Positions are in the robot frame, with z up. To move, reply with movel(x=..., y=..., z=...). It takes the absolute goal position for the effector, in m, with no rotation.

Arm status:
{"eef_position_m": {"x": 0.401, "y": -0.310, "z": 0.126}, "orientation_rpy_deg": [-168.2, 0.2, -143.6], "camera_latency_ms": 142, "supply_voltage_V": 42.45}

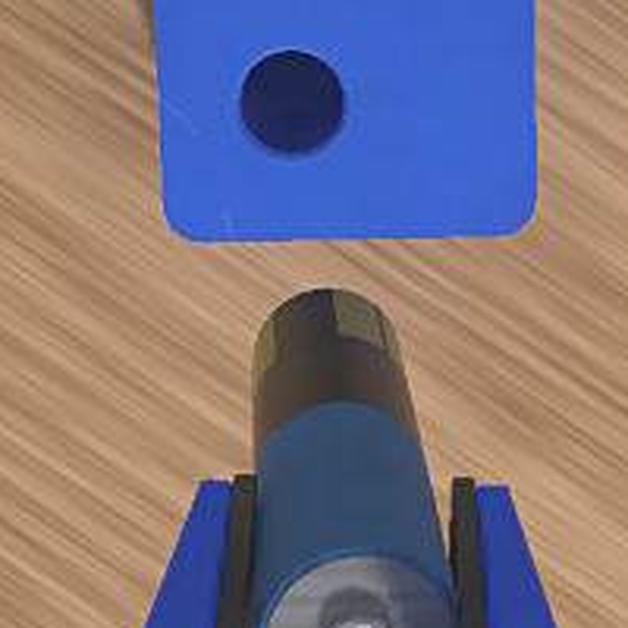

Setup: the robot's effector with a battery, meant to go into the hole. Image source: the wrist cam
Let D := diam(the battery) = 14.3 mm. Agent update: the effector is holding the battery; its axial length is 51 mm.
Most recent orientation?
[-168.2, 0.2, -143.6]
